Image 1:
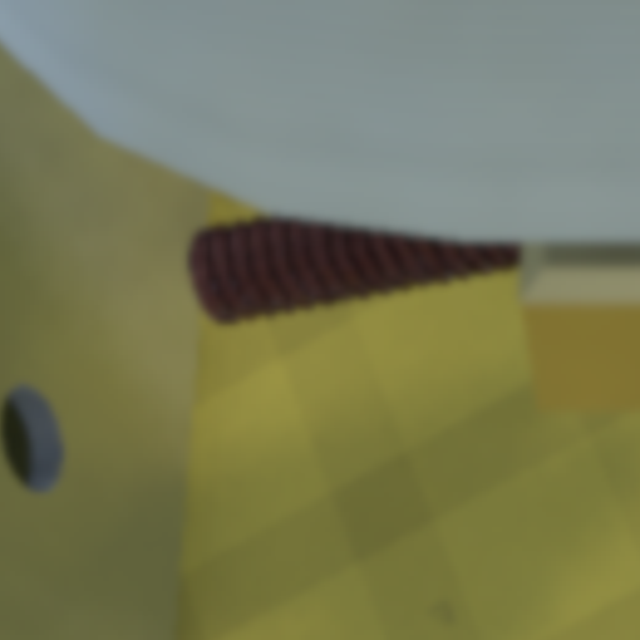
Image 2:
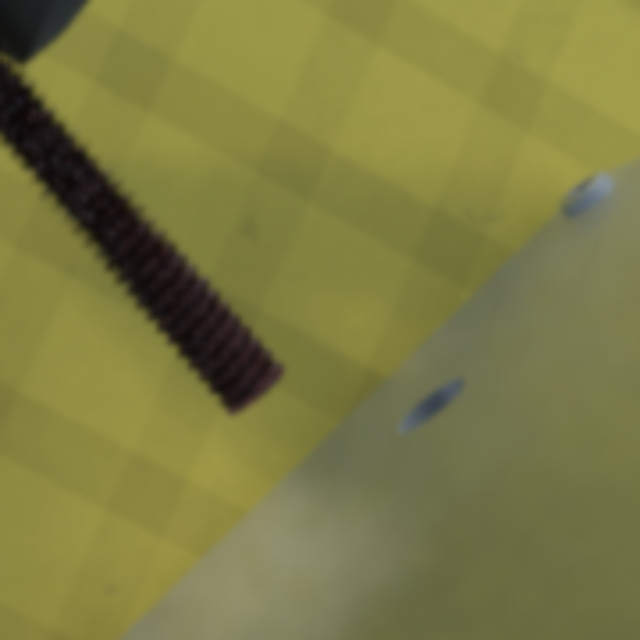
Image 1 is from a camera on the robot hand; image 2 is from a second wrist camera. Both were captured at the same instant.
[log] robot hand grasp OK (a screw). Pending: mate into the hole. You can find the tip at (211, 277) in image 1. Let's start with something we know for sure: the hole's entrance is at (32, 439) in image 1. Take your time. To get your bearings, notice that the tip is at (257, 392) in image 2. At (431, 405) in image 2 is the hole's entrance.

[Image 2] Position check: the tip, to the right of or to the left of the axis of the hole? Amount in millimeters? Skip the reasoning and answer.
Left, 9.5 mm
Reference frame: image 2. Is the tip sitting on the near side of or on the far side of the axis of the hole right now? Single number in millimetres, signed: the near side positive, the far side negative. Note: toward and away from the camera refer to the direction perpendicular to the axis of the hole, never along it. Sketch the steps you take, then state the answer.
Image 2: tip at (257, 392), hole at (431, 405)
Image 1: tip at (211, 277), hole at (32, 439)
Let g be the gap along the axis, d the offset away from image 2's camera, and s the offset to the right in image 2
s ≈ -9.5 mm
In image 2 it looks 8.9 mm out along the axis: 0.97 g + 0.24 d + 0.01 s = 8.9
In image 1 it looks -7.6 mm across the axis (down is positive): 0.81 d + 0.59 s = -7.6
Solving: g = 9.9 mm, d = -2.5 mm
Final answer: 2.5
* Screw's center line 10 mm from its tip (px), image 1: (367, 246)
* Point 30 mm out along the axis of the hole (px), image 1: (516, 359)
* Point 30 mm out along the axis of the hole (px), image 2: (183, 109)
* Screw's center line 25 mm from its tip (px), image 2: (44, 146)
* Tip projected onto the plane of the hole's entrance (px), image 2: (339, 488)
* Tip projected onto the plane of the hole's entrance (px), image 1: (64, 303)
